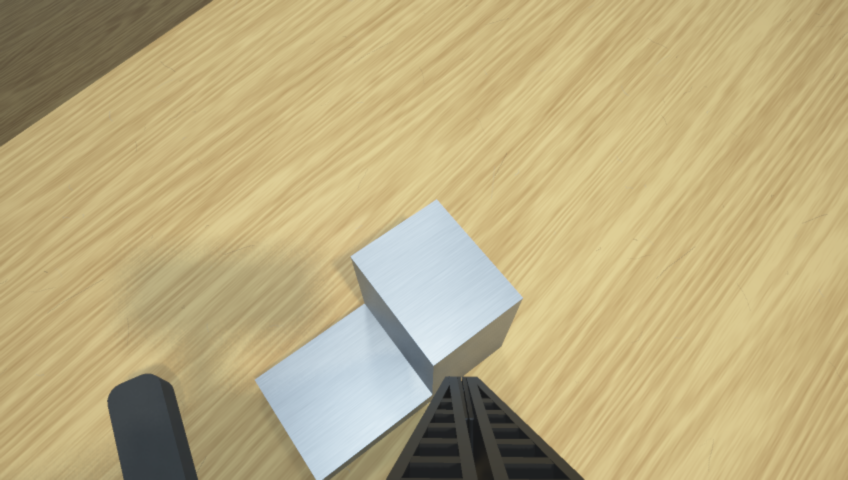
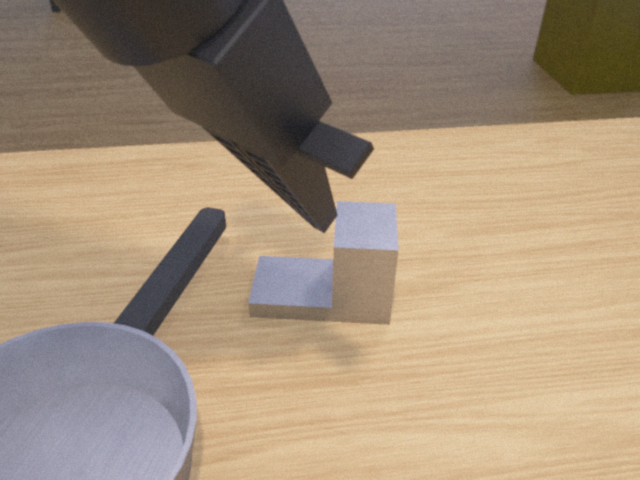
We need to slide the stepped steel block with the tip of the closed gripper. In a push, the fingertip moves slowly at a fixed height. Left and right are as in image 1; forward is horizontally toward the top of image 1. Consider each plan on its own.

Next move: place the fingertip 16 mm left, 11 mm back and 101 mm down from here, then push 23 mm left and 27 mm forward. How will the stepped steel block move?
It slides, and turns clockwise by about 20° (seen from above).

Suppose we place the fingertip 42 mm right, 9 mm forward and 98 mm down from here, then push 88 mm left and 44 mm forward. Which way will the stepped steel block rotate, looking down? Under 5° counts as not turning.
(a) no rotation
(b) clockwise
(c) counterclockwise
b

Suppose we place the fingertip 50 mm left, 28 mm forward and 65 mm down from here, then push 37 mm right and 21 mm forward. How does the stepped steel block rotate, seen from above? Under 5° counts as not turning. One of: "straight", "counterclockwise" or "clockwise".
straight

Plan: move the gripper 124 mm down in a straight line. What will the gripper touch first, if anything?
The table

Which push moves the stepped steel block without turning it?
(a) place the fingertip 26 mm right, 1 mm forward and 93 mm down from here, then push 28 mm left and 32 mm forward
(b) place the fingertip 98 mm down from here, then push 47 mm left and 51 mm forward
(a)

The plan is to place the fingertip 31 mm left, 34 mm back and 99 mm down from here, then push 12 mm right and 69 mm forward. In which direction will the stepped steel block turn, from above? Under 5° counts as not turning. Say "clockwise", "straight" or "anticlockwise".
clockwise

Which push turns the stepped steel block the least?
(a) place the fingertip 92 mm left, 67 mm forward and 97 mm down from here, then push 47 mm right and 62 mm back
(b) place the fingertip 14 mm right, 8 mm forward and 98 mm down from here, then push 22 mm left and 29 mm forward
(b)
